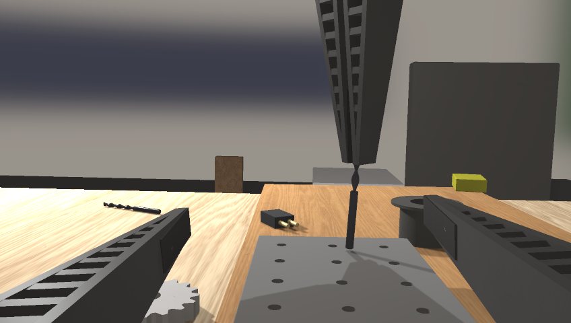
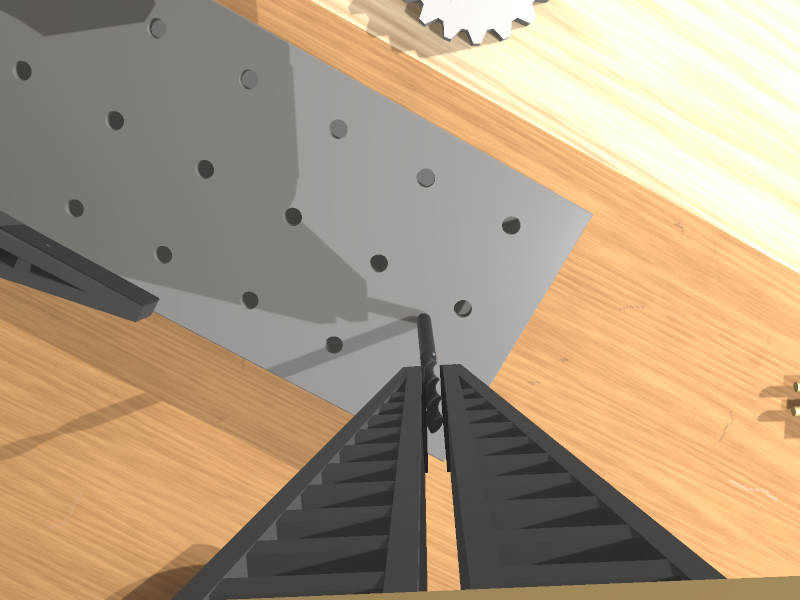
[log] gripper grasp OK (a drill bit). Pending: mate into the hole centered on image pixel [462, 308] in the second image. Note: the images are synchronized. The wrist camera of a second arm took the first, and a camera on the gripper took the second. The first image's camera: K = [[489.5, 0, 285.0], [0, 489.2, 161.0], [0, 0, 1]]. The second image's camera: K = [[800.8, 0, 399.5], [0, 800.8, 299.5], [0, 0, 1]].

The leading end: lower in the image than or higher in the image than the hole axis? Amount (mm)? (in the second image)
2.9 mm lower
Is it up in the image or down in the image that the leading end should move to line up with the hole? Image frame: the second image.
Up
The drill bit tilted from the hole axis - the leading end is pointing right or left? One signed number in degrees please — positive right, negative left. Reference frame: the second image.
-1
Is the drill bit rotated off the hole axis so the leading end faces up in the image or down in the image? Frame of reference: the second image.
Up
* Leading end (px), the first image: (349, 248)
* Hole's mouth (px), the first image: (332, 245)
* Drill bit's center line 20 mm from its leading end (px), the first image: (352, 209)
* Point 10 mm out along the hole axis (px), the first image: (333, 227)
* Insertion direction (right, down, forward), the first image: [-0.01, 0.99, 0.11]
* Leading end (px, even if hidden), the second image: (423, 319)
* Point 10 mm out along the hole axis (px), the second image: (465, 317)
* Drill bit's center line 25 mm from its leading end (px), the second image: (427, 352)
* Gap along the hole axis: 1.2 mm
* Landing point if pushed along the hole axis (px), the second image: (423, 318)
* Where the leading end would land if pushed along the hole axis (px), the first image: (349, 250)
